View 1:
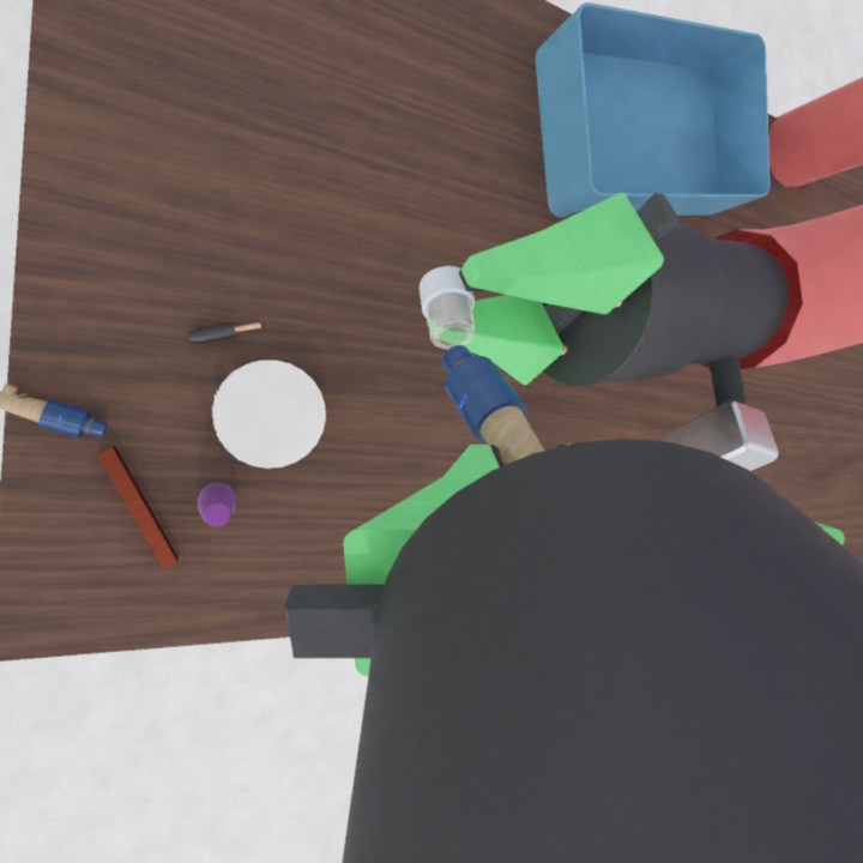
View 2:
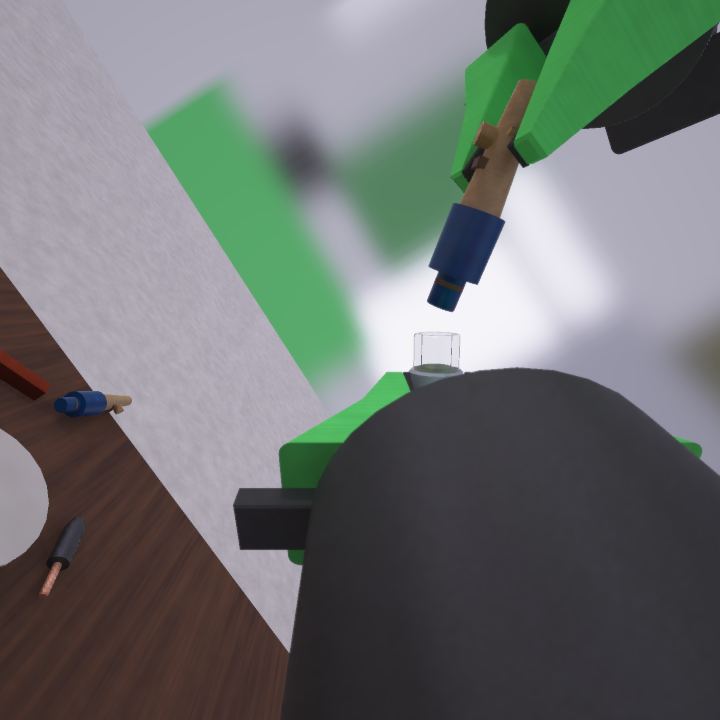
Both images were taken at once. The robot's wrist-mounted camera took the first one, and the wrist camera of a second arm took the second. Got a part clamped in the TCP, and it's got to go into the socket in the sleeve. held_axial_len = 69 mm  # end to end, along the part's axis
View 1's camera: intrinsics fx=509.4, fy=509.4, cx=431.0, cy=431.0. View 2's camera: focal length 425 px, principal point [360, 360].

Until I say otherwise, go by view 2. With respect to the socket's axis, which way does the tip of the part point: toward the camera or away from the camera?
away
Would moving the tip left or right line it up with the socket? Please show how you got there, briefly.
Tip at [440, 306], socket at [437, 333]
Gap along the axis ≈ 9.1 mm
Pushed straight in, it lands at [439, 333]
Its miss has a component of 2.2 px right
Scale that way ≈ 2.95 px/mm
Offset = 2.2 / 2.95 = 0.7 mm
So: left
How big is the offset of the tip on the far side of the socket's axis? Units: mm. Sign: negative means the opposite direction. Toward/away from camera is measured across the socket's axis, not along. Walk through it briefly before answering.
View 2: tip at [440, 306], socket at [437, 333]
View 1: tip at [455, 356], socket at [453, 336]
Let g be the gap along the axis, d the offset away from view 2's camera, and s the offset to the right in view 2
s ≈ 0.7 mm
In view 2 it looks 9.2 mm out along the axis: 0.99 g + 0.1 d = 9.2
In view 1 it looks -0.4 mm across the axis (right is positive): -0.72 d + 0.7 s = -0.4
Solving: g = 9.2 mm, d = 1.2 mm
So: +1.2
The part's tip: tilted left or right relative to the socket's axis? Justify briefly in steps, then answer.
Tip at [440, 306]
50 mm back along its center line: [503, 154]
If it were straight, that would be at [444, 150]
The difference has a component of 57.6 px right
At about 3.29 px/mm, that's 57.6 / 3.29 = 17.5 mm
Its rear end leans asin(17.5 / 50) = 20° that way, so its tip points left
So: left
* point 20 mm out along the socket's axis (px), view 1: [461, 385]
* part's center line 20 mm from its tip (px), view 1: [482, 395]
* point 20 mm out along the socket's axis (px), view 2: [438, 274]
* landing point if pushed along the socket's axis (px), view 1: [451, 334]
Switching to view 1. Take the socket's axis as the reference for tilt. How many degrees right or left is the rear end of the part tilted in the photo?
18° right.
